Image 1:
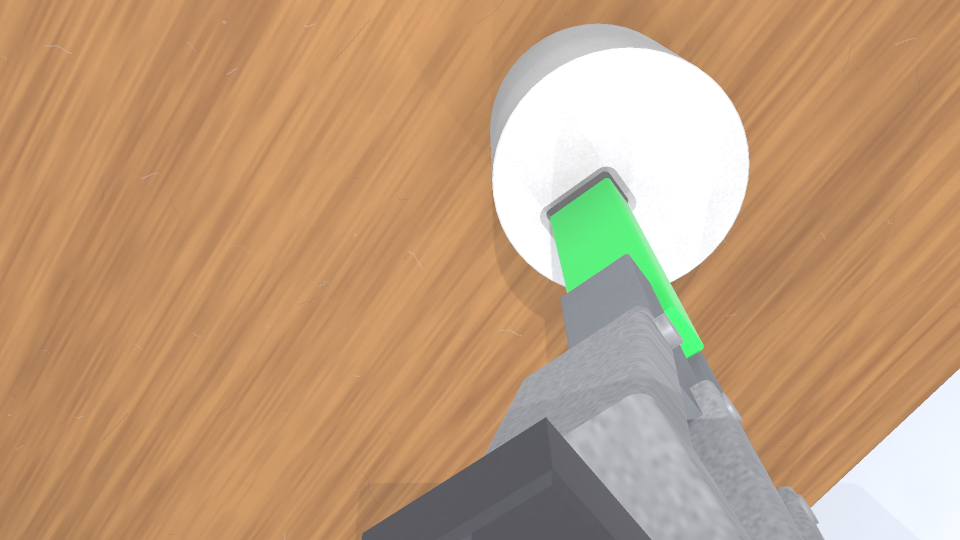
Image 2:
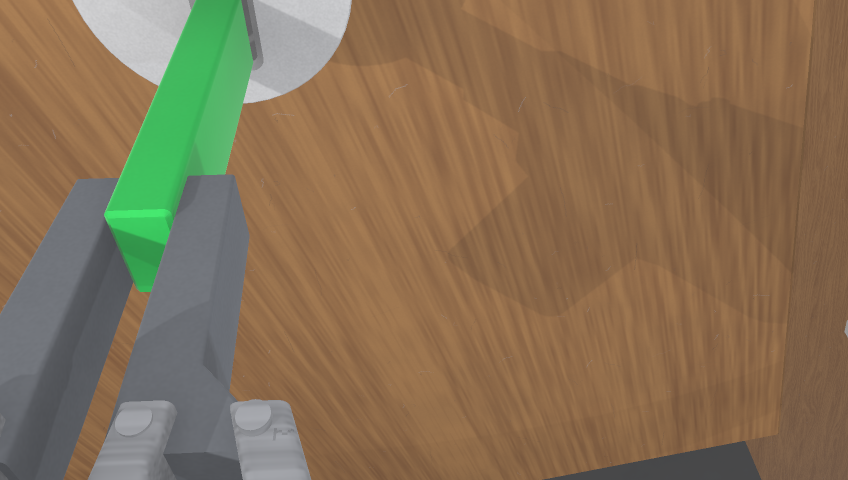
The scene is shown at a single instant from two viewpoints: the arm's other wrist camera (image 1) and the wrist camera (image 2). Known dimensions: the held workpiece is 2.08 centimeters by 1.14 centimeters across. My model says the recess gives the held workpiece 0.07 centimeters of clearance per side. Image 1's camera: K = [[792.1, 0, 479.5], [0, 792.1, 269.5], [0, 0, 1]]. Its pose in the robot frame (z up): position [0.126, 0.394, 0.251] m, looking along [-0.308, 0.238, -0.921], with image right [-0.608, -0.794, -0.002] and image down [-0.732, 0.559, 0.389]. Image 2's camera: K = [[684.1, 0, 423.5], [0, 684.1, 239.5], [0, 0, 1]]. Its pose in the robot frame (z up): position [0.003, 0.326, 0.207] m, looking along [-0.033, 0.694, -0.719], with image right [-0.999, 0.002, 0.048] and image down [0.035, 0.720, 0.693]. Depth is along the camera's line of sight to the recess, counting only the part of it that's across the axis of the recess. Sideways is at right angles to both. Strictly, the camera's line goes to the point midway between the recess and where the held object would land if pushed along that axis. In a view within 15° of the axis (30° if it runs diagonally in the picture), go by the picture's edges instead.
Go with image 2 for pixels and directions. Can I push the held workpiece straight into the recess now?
Yes. It's lined up and straight, so push it straight in.
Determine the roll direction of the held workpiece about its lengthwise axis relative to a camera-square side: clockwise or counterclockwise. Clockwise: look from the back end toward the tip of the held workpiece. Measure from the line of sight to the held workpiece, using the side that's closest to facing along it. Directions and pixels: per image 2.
counterclockwise
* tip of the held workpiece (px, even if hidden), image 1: [588, 211]
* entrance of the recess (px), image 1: [587, 210]
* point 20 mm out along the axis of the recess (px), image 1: [597, 233]
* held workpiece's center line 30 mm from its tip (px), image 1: [603, 249]
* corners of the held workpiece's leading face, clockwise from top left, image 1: [552, 217], [606, 179], [625, 205], [571, 242]
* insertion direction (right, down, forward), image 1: [0.00, -0.39, 0.92]
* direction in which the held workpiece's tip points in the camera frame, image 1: [0.00, -0.39, 0.92]
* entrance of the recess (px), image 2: [226, 28]
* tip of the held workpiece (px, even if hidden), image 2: [226, 30]
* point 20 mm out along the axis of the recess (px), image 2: [214, 65]
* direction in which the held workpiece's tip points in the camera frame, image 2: [-0.05, -0.70, 0.72]
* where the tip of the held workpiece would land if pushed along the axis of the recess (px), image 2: [227, 28]
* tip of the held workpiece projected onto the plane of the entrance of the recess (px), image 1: [588, 210]
